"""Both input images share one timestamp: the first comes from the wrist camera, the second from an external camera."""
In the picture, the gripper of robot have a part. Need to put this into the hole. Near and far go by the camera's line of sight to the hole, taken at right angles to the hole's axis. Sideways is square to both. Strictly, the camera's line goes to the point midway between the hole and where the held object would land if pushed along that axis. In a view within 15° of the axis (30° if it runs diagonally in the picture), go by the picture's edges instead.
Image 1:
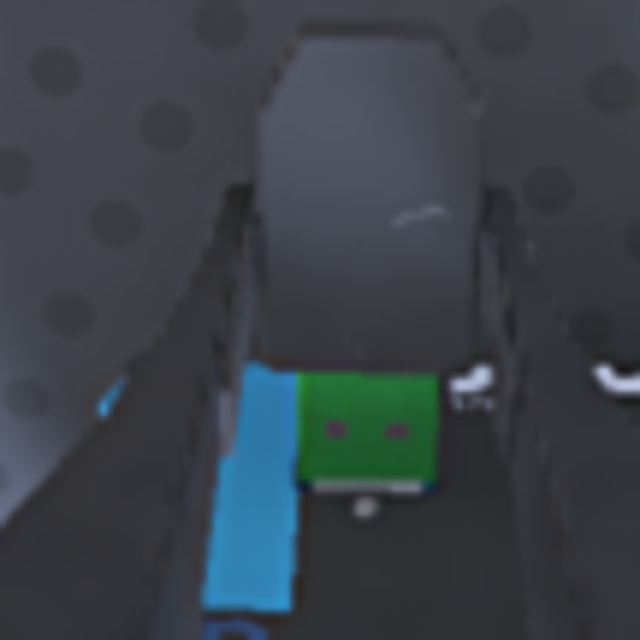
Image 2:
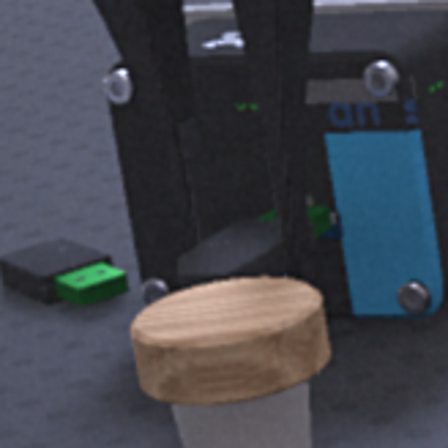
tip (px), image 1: [366, 469]
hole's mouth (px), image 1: [366, 474]
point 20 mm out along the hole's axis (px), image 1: [368, 281]
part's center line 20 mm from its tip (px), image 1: [368, 271]
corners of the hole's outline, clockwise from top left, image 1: [299, 458], [434, 459], [436, 490], [296, 489]
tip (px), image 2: [305, 216]
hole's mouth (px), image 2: [313, 225]
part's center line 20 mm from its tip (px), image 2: [257, 249]
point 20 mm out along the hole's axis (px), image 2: [265, 257]
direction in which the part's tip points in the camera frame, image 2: [0.50, -0.35, 0.79]
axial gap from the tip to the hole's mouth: 2.4 mm
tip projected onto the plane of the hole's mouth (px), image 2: [311, 212]
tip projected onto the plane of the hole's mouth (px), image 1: [366, 491]

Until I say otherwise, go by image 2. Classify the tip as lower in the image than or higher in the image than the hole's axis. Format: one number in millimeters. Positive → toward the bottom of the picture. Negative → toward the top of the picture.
-2.3

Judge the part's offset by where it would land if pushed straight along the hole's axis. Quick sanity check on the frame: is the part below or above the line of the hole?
Above

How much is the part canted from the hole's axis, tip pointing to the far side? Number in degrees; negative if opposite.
0

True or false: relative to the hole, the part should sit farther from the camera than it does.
True

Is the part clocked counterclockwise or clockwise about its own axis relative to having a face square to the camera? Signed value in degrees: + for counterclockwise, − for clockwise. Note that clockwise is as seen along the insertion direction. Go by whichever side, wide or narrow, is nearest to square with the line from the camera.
-29

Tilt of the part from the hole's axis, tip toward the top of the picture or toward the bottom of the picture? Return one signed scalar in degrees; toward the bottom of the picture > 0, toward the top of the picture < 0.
0

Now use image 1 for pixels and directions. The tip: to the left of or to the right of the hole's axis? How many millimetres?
0.0 mm
